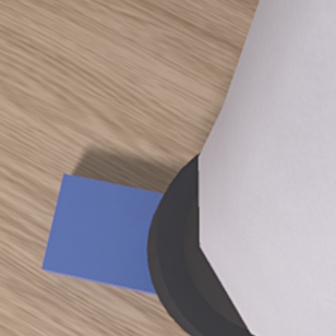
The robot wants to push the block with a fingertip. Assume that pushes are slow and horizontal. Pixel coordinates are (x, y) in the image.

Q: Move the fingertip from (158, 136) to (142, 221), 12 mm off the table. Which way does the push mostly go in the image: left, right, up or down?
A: down

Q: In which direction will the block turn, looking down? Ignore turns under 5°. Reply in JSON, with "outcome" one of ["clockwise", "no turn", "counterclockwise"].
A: {"outcome": "clockwise"}
